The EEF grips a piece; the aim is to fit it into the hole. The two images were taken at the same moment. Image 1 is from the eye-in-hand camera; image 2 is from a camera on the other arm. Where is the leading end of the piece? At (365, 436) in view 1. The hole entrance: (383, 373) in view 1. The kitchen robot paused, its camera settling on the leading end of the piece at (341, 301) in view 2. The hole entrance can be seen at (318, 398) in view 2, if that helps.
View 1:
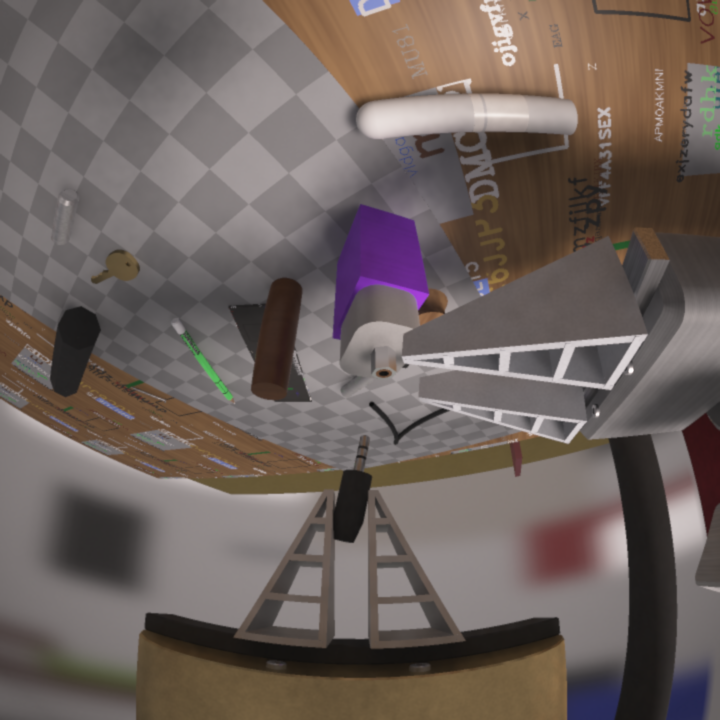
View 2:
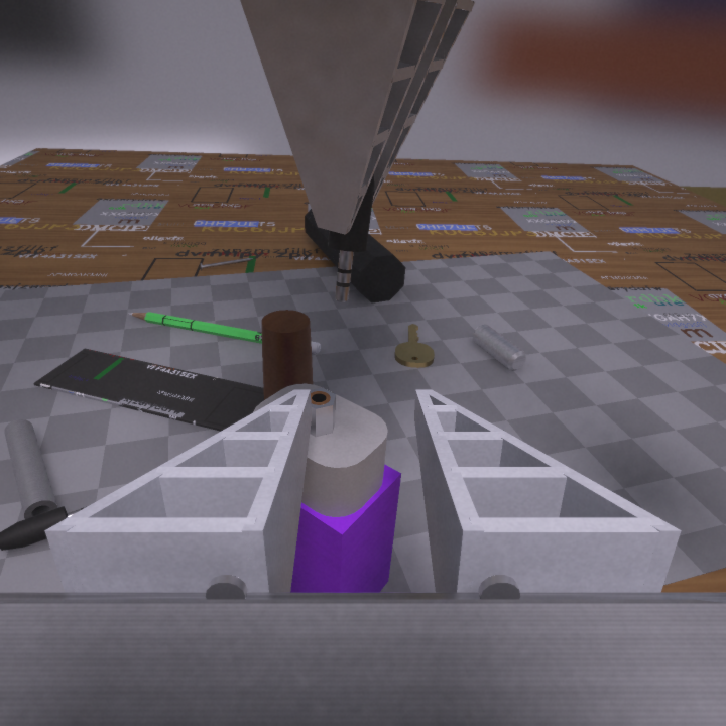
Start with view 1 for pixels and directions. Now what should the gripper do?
Swing the piece's rear end 10.9° right, pivoting on its leading end. Move the piece 7.3 mm right and 3.6 mm farther from the camera. Then guide it straight in.
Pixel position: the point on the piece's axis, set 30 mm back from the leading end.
(347, 521)
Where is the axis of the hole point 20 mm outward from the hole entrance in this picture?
(385, 420)
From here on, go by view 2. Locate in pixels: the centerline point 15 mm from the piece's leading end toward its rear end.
(347, 243)
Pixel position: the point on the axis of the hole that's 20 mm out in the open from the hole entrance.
(319, 336)
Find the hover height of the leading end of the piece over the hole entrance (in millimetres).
27.4 mm
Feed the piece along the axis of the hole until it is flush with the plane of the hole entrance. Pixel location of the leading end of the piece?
(338, 386)
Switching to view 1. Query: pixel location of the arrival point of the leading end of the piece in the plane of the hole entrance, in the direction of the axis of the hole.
(365, 369)
